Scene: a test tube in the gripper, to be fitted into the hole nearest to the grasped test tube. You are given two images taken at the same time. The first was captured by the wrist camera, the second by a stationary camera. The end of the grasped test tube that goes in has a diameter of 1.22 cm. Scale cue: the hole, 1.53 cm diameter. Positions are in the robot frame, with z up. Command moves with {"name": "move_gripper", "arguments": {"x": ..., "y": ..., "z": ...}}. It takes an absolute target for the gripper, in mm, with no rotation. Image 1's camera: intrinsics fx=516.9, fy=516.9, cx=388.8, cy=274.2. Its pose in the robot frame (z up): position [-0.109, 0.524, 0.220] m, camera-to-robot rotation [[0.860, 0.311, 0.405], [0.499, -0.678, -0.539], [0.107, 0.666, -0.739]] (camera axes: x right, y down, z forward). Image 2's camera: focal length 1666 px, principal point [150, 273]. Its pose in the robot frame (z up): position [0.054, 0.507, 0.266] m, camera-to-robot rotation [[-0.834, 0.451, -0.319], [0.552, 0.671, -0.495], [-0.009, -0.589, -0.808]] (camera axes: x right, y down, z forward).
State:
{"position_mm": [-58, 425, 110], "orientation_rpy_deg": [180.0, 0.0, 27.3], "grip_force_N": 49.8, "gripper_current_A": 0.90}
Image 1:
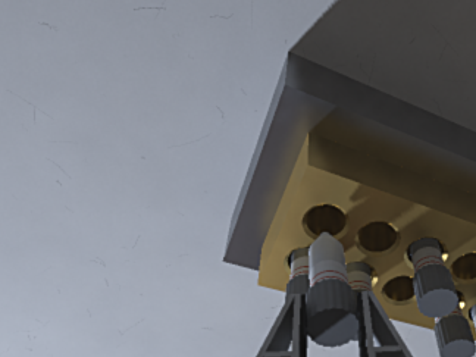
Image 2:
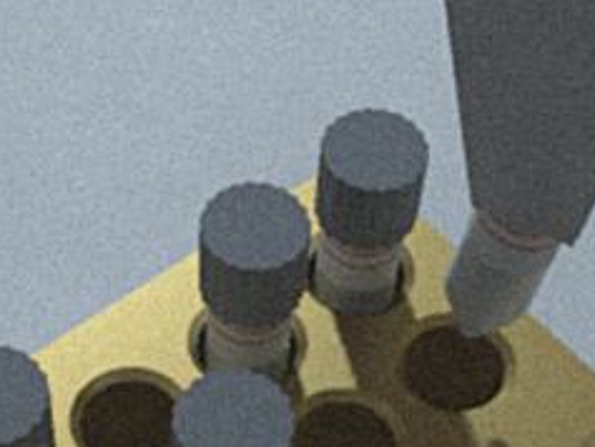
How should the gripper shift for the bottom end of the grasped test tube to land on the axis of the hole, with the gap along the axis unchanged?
{"name": "move_gripper", "arguments": {"x": -57, "y": 425, "z": 110}}

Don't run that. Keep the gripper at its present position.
{"name": "move_gripper", "arguments": {"x": -58, "y": 425, "z": 110}}

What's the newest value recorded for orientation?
[180.0, 0.0, 27.3]
